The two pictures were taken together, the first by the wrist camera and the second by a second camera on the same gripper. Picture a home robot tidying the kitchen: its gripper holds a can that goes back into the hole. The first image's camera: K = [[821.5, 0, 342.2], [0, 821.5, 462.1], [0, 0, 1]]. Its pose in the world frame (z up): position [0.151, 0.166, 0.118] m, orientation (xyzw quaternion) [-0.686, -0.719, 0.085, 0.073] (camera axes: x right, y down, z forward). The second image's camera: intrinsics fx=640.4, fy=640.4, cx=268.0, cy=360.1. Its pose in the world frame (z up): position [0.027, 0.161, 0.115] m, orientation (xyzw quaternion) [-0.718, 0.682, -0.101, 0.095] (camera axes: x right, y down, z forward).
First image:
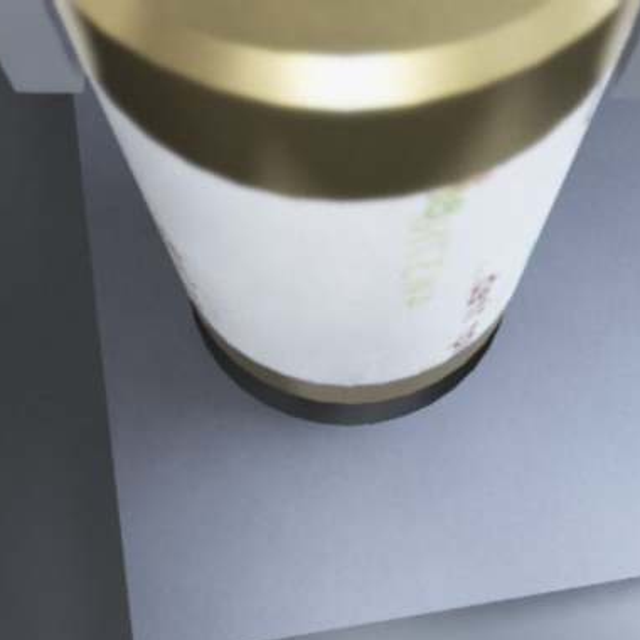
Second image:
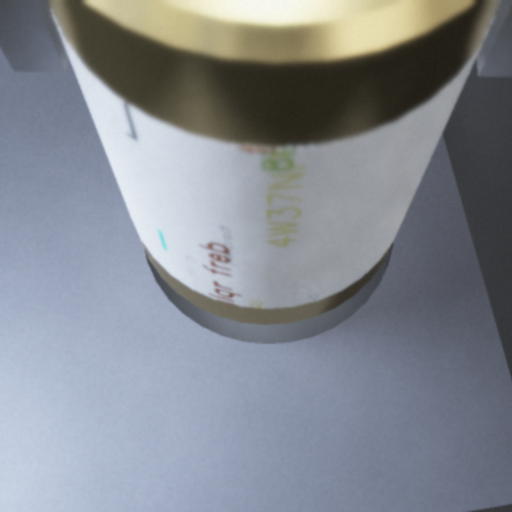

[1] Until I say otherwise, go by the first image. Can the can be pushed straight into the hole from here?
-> Yes. It's lined up and straight, so guide it straight in.
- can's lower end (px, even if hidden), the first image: (350,249)
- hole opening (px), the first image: (348,271)
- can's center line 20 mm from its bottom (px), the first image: (350,176)
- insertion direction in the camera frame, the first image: [0.01, 0.22, 0.97]
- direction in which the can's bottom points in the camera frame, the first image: [0.01, 0.22, 0.97]
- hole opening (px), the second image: (268,224)
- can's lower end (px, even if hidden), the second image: (266,205)
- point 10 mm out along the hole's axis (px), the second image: (269,199)
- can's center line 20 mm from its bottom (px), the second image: (268,145)
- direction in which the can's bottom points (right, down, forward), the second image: [-0.02, 0.27, 0.96]
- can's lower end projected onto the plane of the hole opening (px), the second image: (266,224)
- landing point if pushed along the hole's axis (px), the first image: (350,271)
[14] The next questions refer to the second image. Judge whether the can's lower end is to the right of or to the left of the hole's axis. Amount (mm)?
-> left, 0.4 mm
